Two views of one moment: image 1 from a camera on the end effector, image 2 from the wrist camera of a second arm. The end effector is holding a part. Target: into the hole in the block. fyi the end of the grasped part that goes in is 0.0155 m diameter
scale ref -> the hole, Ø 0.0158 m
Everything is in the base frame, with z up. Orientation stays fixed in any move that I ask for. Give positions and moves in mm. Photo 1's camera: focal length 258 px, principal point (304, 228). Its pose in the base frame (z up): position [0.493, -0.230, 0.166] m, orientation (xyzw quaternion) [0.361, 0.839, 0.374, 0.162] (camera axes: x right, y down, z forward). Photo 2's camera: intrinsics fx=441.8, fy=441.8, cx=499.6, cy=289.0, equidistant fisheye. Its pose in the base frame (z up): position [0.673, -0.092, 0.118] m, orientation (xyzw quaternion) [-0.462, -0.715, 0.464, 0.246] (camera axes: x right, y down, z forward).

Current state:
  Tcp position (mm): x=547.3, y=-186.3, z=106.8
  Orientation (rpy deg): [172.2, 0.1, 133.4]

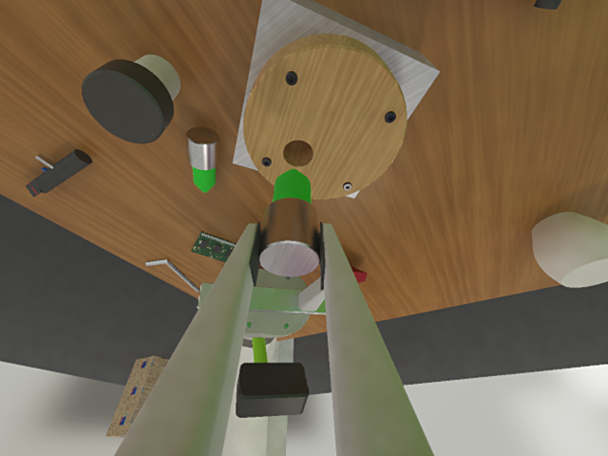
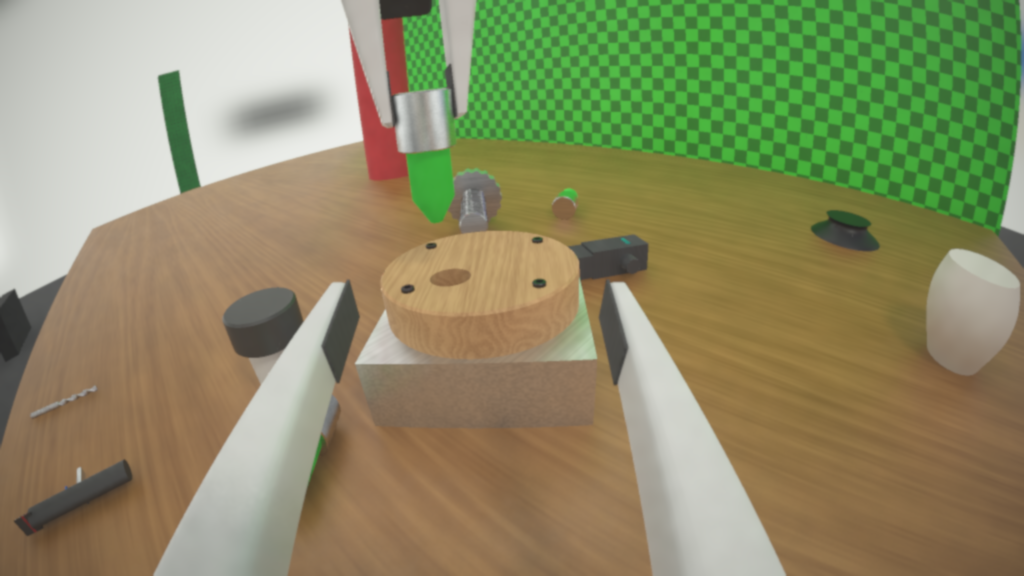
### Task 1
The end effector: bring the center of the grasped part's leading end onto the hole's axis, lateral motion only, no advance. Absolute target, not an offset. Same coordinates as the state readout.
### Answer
x=548.9, y=-182.4, z=106.8
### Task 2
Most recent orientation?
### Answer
[172.2, 0.1, 133.4]
